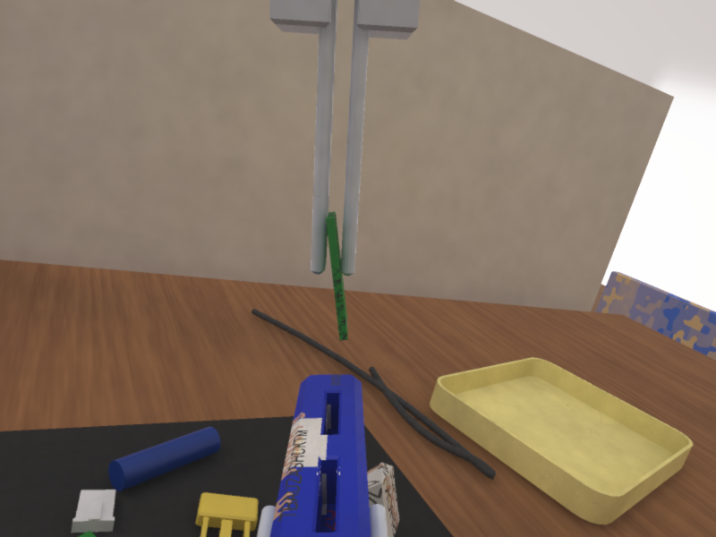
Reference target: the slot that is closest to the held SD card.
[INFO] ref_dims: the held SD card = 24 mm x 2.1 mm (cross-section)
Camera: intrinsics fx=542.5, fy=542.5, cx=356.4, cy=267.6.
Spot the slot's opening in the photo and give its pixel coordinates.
(332, 410)

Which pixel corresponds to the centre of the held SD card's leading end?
(343, 327)

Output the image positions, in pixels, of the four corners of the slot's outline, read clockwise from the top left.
(326, 390), (339, 390), (338, 433), (323, 433)

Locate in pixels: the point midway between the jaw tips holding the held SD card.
(333, 270)

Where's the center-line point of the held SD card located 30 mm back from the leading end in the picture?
(331, 221)

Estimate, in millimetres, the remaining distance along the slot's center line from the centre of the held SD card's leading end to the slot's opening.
23.6 mm

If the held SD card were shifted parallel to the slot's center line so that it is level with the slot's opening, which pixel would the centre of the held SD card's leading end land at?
(344, 405)

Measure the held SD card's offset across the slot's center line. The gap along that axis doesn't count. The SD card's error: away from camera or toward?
Away from the camera.

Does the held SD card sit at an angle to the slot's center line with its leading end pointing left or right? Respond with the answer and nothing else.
Right

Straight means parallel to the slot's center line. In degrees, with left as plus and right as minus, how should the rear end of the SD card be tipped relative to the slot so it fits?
-6°

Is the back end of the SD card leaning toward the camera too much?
No

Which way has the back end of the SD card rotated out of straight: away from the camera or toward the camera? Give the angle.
Away from the camera, 3°

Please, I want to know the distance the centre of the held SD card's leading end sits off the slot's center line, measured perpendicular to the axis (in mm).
4.5 mm
